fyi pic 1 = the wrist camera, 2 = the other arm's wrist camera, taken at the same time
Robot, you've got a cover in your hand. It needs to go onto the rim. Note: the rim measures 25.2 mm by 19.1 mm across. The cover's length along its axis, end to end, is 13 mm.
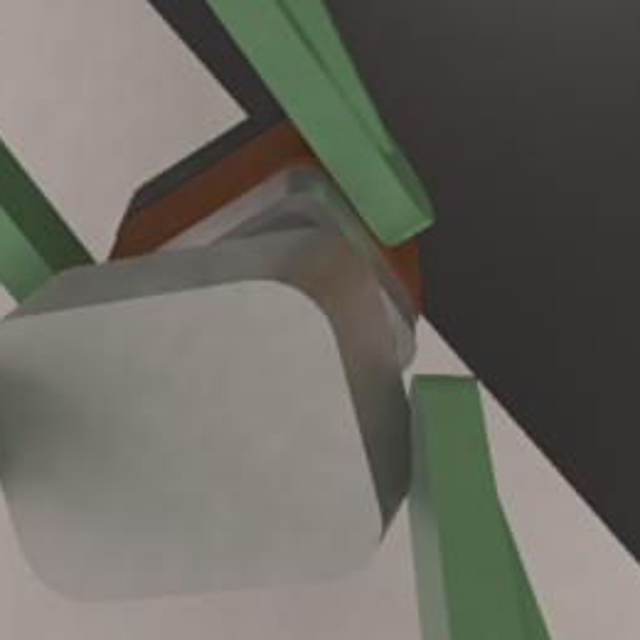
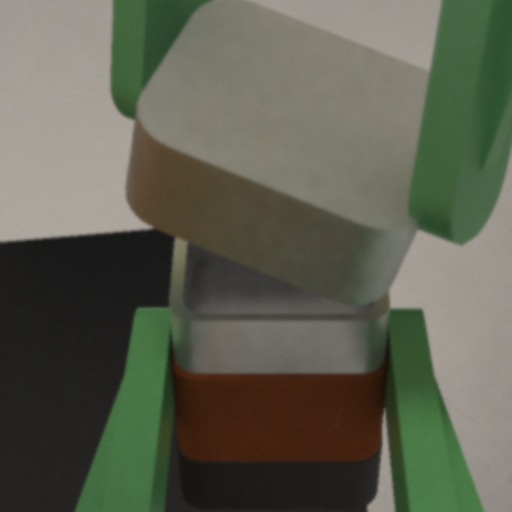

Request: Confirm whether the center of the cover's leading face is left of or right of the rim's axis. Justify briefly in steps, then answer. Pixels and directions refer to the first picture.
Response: Leading end at (224, 386), rim at (249, 342)
Gap along the axis ≈ 13.1 mm
Pushed straight on, it lands at (236, 326)
Its miss has a component of 15.9 px left
Scale that way ≈ 11.39 px/mm
Offset = 15.9 / 11.39 = 1.4 mm
Answer: Left
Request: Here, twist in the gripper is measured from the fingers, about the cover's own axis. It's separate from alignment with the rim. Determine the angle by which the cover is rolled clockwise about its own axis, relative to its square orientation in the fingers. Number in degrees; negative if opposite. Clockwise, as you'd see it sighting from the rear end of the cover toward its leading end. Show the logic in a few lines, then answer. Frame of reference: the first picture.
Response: Across its leading end, its midline runs from (185, 247) to (261, 519)
Square in the fingers, that would run from (227, 246) to (220, 518)
So it's rolled about 17° counterclockwise
Answer: -17
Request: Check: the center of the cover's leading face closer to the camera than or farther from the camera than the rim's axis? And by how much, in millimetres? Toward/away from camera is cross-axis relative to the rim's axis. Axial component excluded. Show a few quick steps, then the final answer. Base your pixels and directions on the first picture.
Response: The first picture: leading end at (224, 386), rim at (249, 342)
The second picture: leading end at (280, 187), rim at (279, 261)
Let g be the gap along the axis, d the offset away from the first picture's camera, and s the offset to the right in the first picture
s ≈ -1.4 mm
In the first picture it looks 3.8 mm out along the axis: 0.38 g + 0.92 d + 0.01 s = 3.8
In the second picture it looks 8.0 mm out along the axis: 0.71 g + 0.5 d + 0.49 s = 8.0
Solving: g = 13.1 mm, d = -1.3 mm
Answer: Closer, 1.3 mm
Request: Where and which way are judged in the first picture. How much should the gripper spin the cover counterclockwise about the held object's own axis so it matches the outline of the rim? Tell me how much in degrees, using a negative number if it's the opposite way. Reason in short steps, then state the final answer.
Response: Across its leading end, its midline runs from (185, 247) to (261, 519)
Matched to the rim, that would run from (144, 261) to (302, 508)
So it's rolled about 19° clockwise
Answer: 19
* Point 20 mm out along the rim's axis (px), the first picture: (231, 439)
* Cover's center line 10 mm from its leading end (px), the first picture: (182, 434)
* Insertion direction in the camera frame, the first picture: [0.08, -0.34, 0.94]
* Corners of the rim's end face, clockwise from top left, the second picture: (178, 207), (380, 207), (391, 321), (167, 321)
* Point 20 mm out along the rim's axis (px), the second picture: (279, 126)
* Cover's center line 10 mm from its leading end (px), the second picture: (299, 125)
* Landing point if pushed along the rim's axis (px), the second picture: (280, 272)
